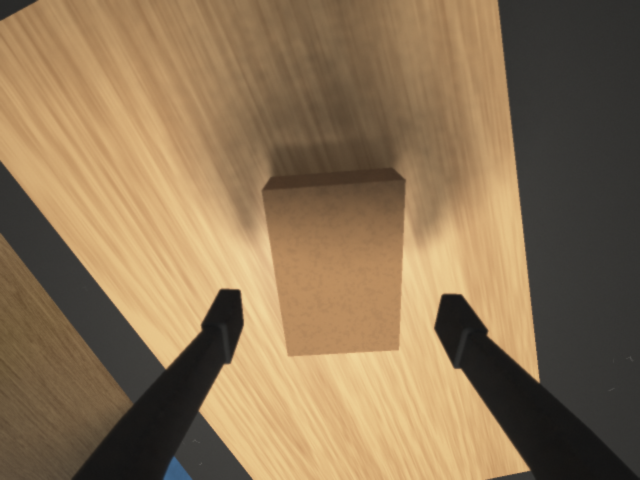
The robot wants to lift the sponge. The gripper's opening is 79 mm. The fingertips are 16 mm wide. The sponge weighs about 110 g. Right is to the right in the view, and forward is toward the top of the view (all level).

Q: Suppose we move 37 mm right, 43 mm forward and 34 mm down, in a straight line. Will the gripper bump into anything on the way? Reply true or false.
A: true

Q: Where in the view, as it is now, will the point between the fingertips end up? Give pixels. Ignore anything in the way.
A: (420, 184)

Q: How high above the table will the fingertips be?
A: 14 mm

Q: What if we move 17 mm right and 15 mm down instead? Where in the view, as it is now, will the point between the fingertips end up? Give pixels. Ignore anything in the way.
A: (375, 288)

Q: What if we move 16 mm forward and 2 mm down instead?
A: (340, 274)
